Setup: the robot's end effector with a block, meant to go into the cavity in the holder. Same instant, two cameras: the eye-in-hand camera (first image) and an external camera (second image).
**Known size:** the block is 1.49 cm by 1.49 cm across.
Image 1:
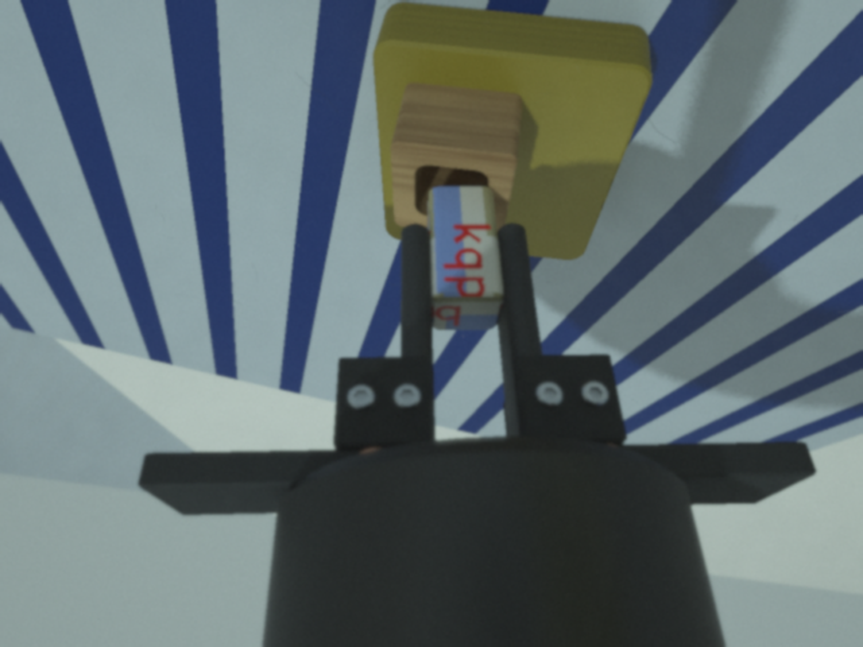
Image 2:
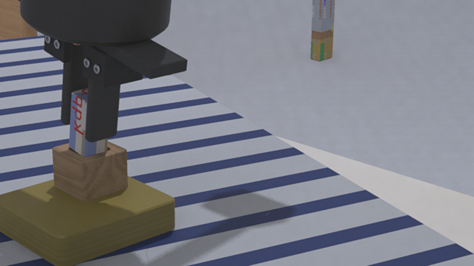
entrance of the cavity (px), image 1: (450,194)
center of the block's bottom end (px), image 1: (459,207)
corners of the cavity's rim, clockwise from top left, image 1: (414,163), (490,171), (483,222), (414,214)
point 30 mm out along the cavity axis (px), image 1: (433,299)
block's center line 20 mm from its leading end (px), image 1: (463,275)
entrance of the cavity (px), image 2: (89,148)
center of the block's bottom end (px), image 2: (87,148)
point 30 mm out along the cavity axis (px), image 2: (87,92)
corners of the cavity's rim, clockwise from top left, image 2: (65,148), (93,140), (113,149), (85,157)
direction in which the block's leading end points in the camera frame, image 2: [-0.12, 0.89, 0.44]
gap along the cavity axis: 1.2 mm
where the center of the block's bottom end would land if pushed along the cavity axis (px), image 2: (87,151)
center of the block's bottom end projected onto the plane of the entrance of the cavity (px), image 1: (459,203)
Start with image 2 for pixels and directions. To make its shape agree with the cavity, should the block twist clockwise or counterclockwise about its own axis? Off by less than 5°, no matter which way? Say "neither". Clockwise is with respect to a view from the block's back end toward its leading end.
neither
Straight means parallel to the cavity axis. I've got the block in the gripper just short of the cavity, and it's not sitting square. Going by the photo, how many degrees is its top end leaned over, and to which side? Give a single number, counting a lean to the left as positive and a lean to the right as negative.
-5°
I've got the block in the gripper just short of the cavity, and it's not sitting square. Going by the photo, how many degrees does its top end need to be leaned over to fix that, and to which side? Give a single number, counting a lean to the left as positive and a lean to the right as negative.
5°
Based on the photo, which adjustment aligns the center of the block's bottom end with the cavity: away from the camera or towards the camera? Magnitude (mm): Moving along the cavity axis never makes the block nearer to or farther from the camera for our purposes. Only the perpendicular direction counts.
3.4 mm away
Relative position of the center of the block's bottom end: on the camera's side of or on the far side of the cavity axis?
camera's side
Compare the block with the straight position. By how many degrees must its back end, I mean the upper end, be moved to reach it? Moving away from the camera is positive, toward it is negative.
+8°
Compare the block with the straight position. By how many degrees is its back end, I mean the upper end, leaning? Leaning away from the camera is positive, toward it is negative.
-8°
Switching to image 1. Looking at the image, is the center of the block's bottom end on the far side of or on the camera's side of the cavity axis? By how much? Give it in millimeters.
2.4 mm to the far side
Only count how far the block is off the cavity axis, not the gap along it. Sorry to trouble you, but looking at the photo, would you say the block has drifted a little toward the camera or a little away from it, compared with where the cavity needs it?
away
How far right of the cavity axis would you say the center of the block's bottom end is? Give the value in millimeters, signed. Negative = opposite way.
2.5
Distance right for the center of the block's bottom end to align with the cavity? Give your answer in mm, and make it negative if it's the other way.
-2.5
